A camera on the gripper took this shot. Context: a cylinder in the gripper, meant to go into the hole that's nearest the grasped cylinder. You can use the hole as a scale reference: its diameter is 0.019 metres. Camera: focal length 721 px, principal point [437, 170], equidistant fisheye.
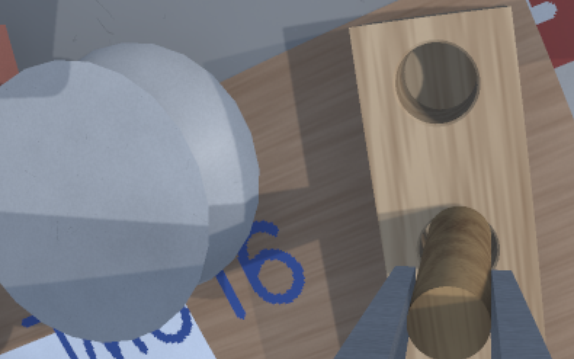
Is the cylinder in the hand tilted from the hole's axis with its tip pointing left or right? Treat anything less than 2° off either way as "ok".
ok
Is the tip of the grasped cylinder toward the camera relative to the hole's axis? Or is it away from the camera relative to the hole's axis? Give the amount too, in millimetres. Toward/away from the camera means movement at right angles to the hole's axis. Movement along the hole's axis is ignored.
toward, 5 mm
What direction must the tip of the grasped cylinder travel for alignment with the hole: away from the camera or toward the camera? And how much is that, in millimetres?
away, 5 mm
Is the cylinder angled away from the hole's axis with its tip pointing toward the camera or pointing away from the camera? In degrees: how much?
toward, 1.2°
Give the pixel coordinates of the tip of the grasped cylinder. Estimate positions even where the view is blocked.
[459, 236]
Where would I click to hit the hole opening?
[458, 250]
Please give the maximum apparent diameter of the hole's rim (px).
78 px
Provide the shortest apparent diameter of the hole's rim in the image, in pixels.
73 px
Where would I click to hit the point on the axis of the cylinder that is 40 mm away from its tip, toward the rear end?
[450, 309]
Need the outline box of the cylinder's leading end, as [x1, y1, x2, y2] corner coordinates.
[427, 206, 491, 265]
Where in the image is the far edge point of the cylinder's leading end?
[457, 265]
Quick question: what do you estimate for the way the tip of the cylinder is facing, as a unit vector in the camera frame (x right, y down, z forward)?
[0.07, -0.25, 0.97]
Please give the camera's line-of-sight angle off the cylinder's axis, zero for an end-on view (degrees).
20.0°
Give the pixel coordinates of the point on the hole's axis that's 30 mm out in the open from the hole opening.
[455, 300]
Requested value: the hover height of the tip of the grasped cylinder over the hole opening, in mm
3 mm
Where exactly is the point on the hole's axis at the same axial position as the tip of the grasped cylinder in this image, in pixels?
[458, 254]
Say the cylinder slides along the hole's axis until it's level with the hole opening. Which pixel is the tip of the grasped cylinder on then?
[459, 232]
